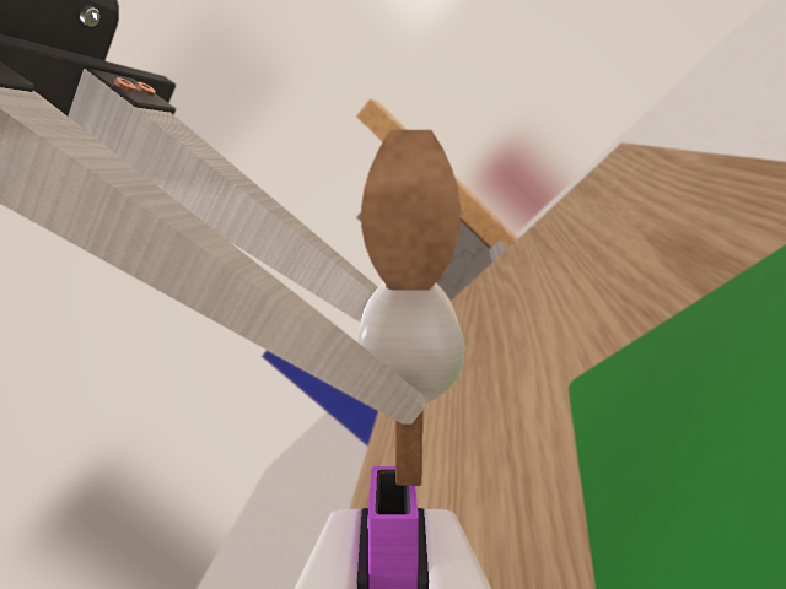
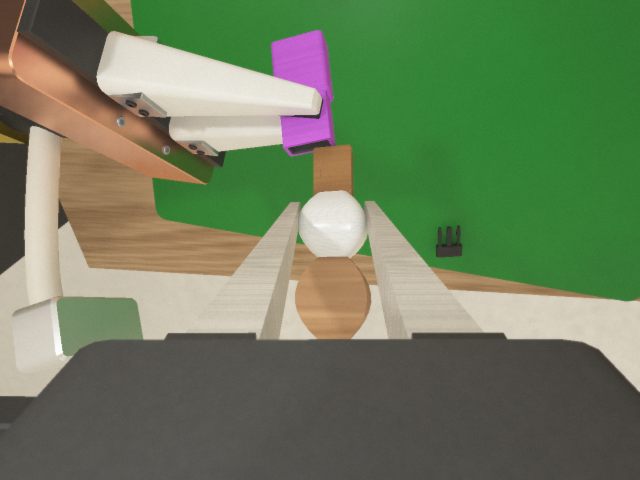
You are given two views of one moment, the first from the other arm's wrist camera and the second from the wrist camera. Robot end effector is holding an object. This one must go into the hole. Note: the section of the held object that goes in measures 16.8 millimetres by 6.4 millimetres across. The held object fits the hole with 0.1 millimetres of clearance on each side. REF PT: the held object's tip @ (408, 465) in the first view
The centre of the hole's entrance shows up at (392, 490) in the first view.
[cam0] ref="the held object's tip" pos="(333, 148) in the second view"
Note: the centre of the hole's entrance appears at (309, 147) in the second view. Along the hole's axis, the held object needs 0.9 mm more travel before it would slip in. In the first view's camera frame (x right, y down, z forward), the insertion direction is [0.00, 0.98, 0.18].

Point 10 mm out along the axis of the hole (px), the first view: (392, 451)
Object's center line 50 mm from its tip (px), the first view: (409, 279)
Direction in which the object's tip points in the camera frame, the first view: [0.00, 0.96, 0.27]
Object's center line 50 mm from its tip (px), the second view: (334, 260)
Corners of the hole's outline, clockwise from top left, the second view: (289, 148), (326, 140), (330, 146), (293, 153)
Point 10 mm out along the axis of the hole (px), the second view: (311, 168)
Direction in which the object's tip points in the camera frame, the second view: [0.00, -0.99, 0.17]
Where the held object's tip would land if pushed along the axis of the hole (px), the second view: (332, 146)
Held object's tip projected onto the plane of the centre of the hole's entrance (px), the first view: (408, 468)
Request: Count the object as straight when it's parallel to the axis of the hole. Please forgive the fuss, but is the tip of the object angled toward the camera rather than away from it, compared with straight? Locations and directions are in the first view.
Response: No
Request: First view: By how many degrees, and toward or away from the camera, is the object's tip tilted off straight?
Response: 6 degrees, away from the camera.
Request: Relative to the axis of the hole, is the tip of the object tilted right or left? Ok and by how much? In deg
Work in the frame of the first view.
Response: 0 degrees
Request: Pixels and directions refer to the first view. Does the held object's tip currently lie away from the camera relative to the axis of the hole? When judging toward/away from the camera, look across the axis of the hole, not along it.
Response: Yes
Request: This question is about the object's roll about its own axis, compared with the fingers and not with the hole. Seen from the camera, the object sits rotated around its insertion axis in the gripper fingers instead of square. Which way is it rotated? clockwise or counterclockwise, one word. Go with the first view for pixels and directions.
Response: counterclockwise
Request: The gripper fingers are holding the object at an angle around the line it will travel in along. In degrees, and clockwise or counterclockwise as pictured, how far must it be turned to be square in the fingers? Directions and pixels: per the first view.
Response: 10 degrees, clockwise
